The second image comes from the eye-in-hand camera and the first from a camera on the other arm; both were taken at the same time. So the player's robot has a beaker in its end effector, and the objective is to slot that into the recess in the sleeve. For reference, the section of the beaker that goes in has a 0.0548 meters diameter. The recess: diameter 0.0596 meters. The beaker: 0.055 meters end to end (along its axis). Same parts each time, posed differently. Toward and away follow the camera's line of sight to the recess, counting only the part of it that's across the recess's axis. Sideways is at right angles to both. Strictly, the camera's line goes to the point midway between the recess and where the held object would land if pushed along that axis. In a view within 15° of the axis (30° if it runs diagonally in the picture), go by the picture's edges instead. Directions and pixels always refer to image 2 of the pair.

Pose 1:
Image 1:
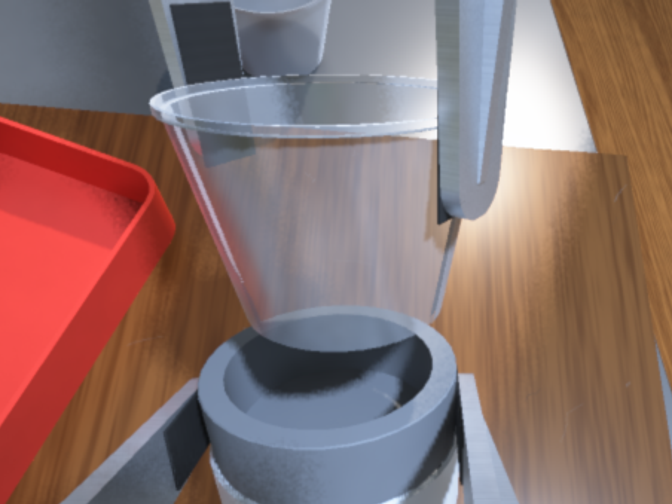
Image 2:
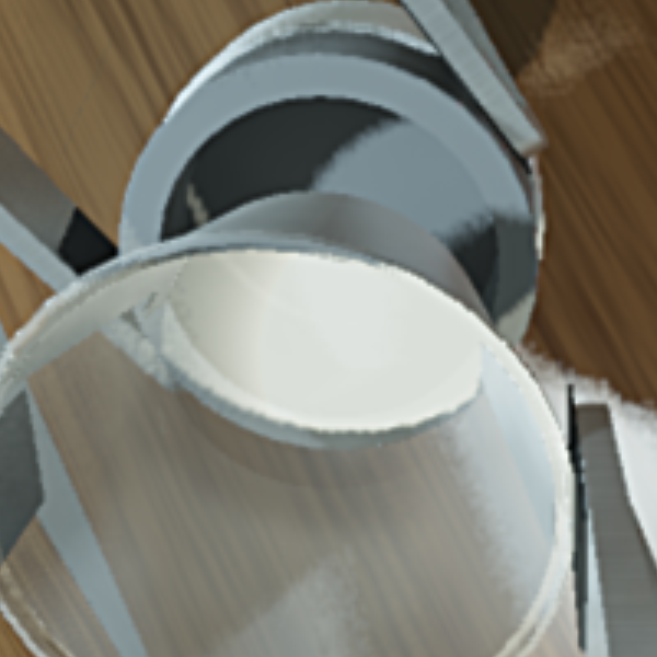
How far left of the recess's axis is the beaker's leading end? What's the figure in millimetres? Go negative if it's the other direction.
-3.5
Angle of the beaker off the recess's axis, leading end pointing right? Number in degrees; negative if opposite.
-1
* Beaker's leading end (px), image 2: x=323, y=349
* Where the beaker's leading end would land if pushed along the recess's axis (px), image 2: x=334, y=313

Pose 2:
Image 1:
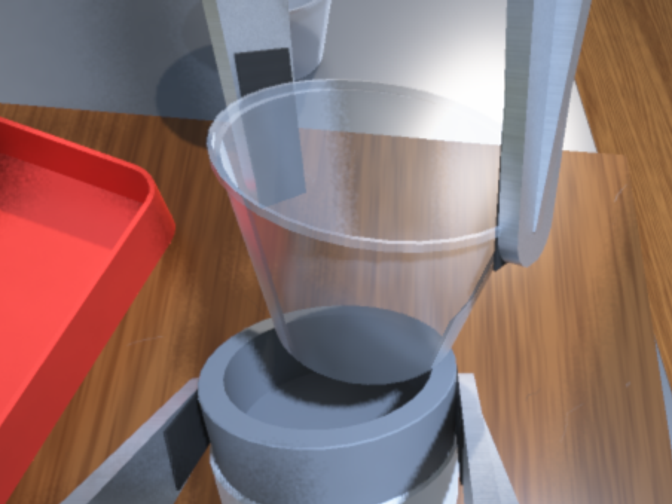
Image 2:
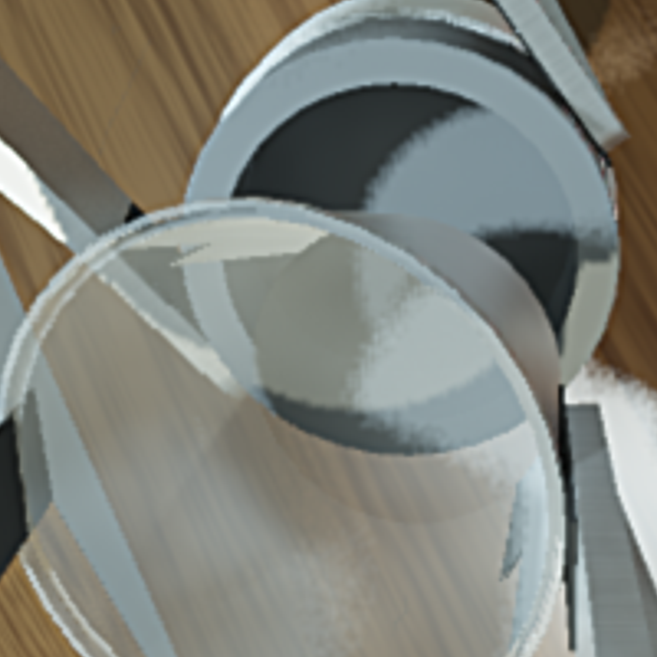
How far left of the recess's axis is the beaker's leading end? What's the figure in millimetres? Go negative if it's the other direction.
-4.0
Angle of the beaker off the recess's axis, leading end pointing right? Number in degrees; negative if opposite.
+15
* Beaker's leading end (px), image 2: x=401, y=375
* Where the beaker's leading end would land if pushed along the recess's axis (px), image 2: x=404, y=358

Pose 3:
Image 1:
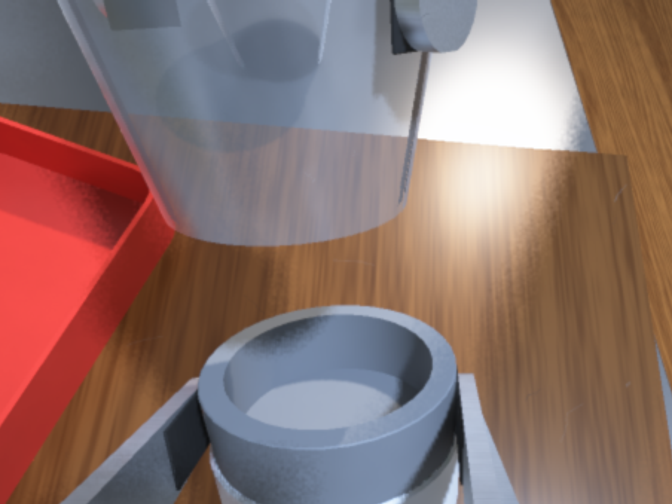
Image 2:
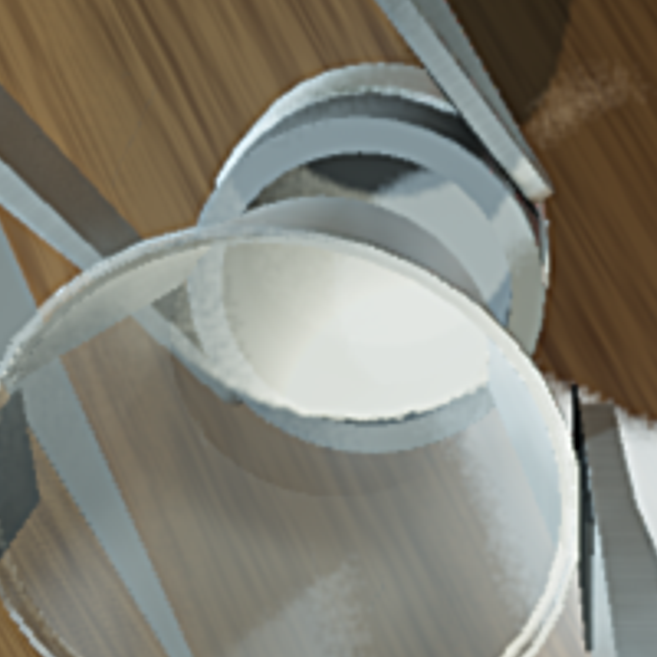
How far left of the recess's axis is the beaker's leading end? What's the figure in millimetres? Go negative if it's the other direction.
+3.0
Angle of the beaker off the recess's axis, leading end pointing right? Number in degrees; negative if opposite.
0
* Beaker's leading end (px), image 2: x=330, y=355
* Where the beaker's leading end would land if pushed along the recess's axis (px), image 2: x=361, y=259

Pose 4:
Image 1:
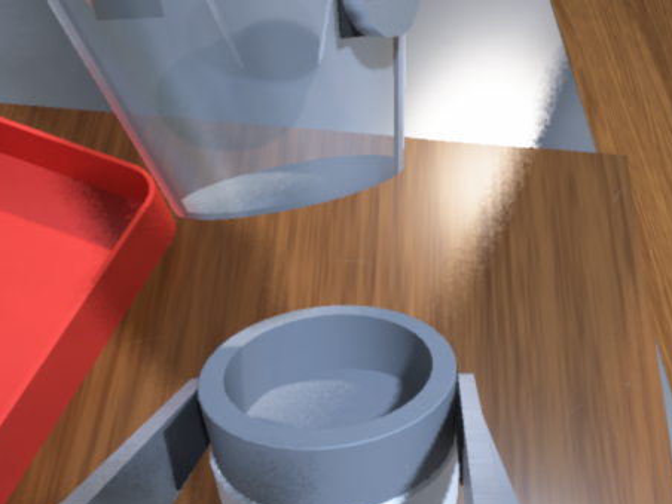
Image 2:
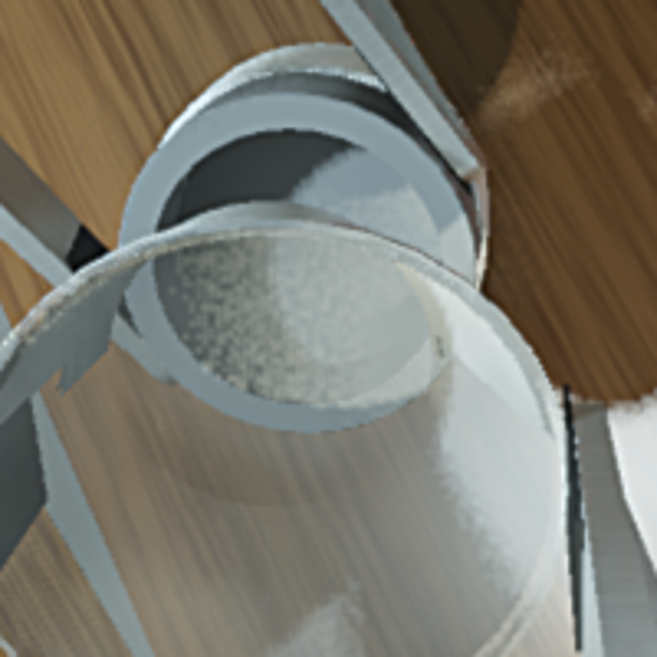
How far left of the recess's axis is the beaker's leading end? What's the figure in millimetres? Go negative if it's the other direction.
-2.4
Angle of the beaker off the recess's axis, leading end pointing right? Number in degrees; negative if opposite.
-8
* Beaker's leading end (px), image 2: x=273, y=361
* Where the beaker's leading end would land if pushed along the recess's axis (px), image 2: x=316, y=262

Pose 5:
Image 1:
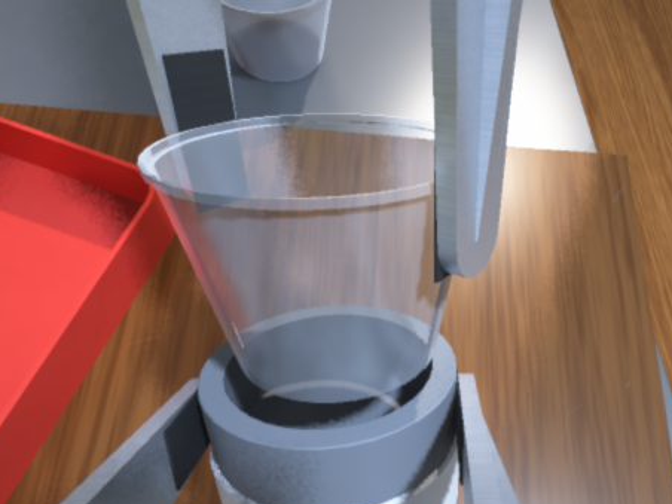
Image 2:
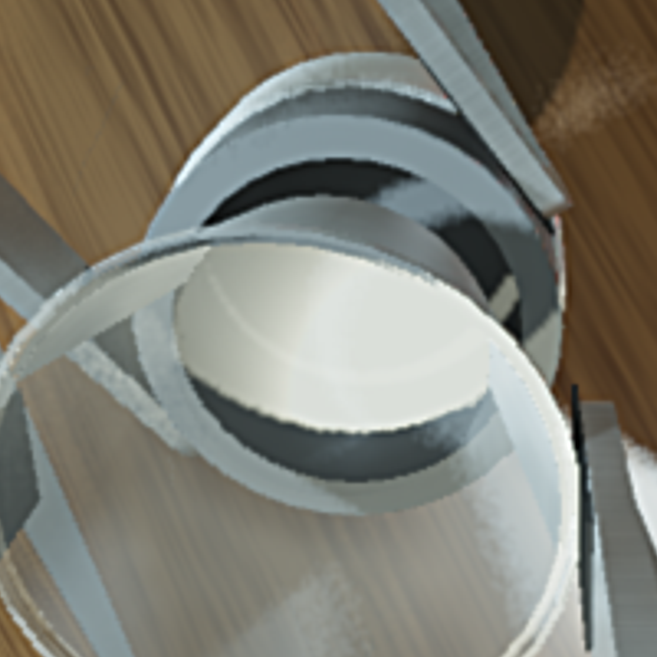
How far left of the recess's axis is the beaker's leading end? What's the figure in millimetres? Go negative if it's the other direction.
+1.2
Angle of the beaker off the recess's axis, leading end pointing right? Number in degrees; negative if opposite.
0
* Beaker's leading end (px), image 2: x=332, y=354
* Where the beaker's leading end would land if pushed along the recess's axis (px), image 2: x=336, y=341

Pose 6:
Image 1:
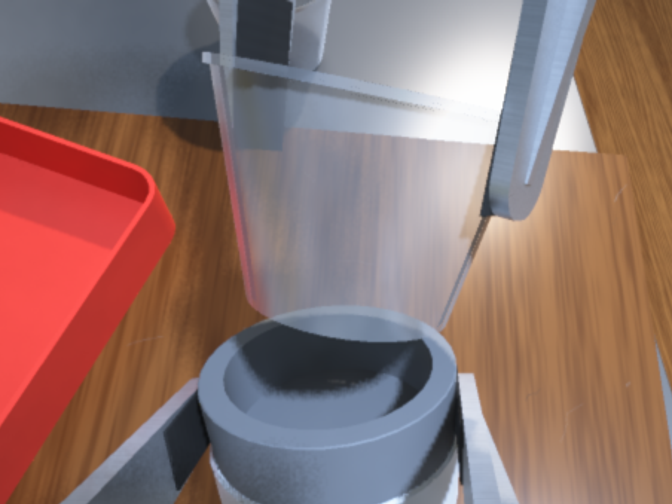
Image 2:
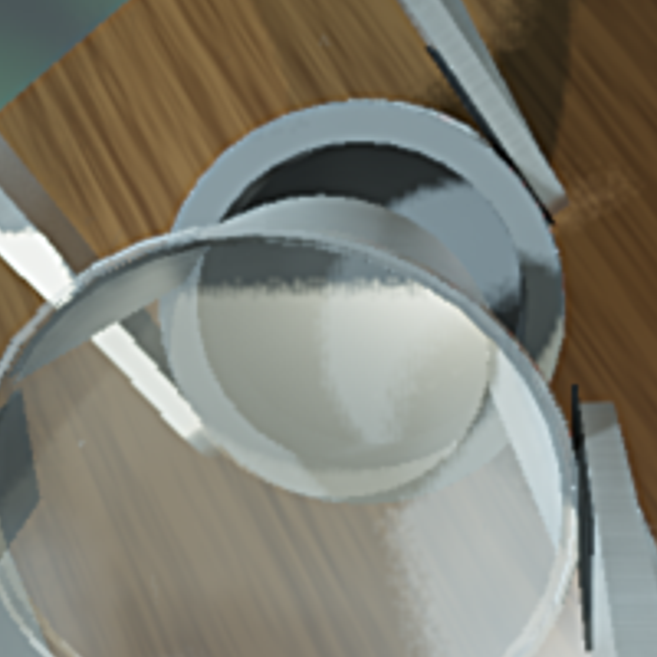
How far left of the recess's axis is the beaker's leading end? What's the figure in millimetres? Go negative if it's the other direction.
+4.3
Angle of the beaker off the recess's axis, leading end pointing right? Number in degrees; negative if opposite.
+2
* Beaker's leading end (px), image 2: x=330, y=355
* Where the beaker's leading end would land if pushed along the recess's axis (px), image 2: x=340, y=340
